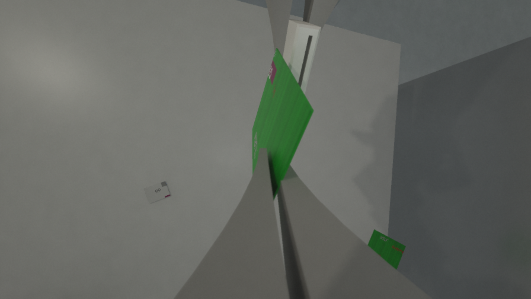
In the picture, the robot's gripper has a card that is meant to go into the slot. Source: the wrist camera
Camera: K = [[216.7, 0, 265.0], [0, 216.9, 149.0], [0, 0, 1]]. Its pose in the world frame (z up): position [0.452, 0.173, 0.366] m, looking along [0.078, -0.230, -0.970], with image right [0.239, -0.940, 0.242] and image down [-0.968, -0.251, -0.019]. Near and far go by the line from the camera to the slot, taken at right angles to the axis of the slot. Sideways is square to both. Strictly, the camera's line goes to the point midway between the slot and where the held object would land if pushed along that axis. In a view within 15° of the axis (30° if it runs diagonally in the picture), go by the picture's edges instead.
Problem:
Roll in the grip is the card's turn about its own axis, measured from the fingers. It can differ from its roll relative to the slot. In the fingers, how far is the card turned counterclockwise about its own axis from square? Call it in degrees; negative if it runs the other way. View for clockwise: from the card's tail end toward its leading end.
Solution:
-16
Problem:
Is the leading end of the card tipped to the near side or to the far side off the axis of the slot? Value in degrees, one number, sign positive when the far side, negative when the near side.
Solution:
0
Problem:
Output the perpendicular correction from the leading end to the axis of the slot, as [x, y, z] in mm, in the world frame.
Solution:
[9.6, -19.6, 7.1]
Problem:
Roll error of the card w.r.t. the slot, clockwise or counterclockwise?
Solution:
Clockwise
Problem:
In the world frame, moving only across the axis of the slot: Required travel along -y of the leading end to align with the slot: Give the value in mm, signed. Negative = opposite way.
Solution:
19.6
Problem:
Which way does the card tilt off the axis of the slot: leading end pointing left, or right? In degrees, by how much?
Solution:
0 degrees
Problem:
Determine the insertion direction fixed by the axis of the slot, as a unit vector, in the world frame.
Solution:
[0.59, 0.00, -0.81]
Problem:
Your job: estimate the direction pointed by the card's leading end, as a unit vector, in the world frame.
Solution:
[0.59, 0.00, -0.81]
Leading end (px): (263, 93)
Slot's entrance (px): (299, 85)
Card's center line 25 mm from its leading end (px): (265, 109)
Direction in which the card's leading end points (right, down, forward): [-0.05, -0.56, 0.83]
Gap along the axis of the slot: 0.2 mm
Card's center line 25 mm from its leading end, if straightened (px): (265, 109)
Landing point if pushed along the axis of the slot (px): (263, 93)
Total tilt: 0 degrees
